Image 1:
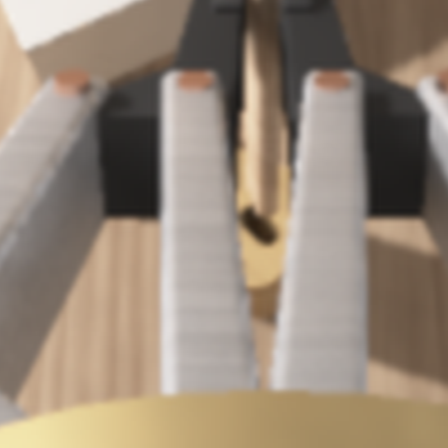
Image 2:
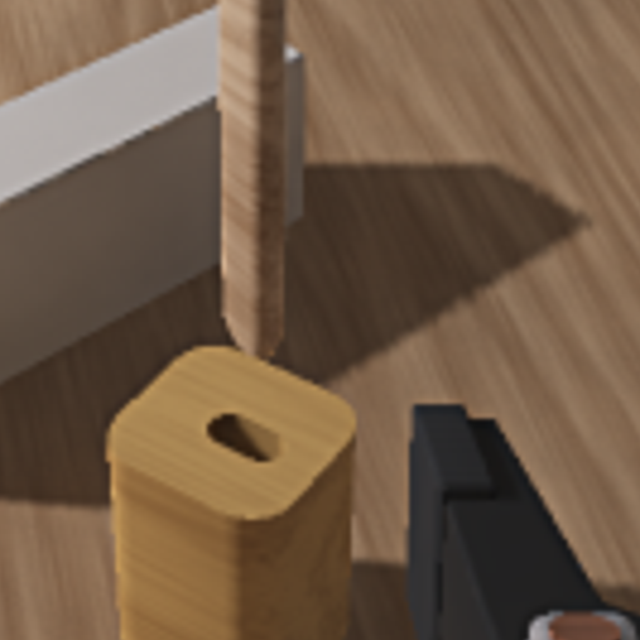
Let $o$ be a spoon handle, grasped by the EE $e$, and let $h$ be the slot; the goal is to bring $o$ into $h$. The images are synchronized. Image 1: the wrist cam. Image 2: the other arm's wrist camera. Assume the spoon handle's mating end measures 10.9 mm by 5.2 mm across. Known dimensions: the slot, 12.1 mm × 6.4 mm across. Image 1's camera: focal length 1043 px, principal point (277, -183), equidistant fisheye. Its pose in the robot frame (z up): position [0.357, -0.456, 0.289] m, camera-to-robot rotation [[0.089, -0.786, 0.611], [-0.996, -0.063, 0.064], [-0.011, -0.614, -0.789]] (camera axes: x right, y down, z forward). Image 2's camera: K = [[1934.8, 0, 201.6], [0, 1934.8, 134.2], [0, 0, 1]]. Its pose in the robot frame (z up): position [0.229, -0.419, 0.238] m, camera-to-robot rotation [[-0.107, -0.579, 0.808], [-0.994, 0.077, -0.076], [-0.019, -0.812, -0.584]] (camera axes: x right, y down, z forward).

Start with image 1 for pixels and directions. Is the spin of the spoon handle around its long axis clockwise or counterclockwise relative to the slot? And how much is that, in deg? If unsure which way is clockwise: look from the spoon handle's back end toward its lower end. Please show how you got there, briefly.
Across its lower end, its midline runs from (256, 205) to (269, 200)
Matched to the slot, that would run from (258, 207) to (268, 198)
So it's rolled about 23° clockwise
Final answer: clockwise, 23°
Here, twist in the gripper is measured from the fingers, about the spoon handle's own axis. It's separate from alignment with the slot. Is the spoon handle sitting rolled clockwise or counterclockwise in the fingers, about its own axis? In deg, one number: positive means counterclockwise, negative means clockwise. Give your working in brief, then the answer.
Across its lower end, its midline runs from (256, 205) to (269, 200)
Square in the fingers, that would run from (256, 202) to (270, 202)
So it's rolled about 20° counterclockwise
Final answer: +20
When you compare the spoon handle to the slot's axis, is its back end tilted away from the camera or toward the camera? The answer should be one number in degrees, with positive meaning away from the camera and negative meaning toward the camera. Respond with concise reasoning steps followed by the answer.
If it were straight, the spoon handle would be seen about 17° from end-on
It's seen about 22° from end-on
Its back end leans 22 - 17 = 5° away from the camera, so its lower end points toward the camera
Final answer: +5
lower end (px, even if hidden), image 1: (263, 202)
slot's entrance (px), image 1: (259, 225)
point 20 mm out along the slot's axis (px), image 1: (256, 201)
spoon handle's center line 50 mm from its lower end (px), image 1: (262, 100)
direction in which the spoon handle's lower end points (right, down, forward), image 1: [-0.01, 0.69, 0.72]
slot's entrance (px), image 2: (245, 437)
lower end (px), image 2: (253, 346)
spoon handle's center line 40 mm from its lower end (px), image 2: (252, 90)
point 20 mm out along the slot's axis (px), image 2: (245, 331)
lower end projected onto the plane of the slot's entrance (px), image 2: (254, 431)
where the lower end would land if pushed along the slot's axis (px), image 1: (265, 221)
